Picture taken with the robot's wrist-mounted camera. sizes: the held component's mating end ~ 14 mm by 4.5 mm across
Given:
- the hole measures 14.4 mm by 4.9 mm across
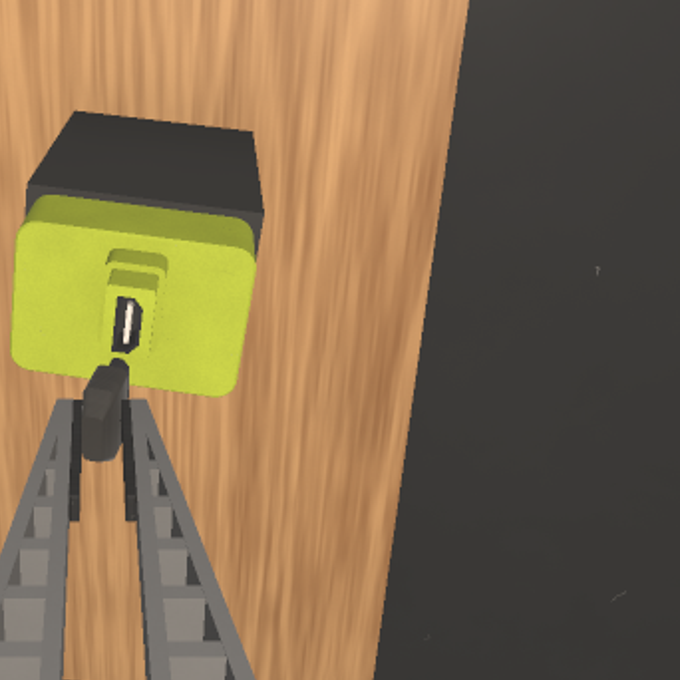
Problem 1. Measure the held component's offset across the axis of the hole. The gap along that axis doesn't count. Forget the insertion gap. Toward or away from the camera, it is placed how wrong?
Too far away from the camera
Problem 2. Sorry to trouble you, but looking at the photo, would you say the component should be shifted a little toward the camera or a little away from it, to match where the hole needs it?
toward
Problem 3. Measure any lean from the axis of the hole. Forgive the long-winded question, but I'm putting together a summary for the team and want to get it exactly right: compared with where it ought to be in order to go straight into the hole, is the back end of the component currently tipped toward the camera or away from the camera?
Away
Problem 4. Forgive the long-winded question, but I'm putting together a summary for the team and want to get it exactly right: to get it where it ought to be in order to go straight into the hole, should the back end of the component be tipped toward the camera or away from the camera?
Toward
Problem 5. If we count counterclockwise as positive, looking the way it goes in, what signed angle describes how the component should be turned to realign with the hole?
-5°
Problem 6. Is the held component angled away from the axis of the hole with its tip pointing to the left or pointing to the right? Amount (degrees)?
right, 9°
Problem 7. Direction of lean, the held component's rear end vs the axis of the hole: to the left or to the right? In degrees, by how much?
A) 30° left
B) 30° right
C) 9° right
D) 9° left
D
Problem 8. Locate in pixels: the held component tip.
(121, 380)
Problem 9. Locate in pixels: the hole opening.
(127, 325)
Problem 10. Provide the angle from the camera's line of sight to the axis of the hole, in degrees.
29°
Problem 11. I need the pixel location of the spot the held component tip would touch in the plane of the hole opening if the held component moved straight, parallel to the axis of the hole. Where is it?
(122, 376)
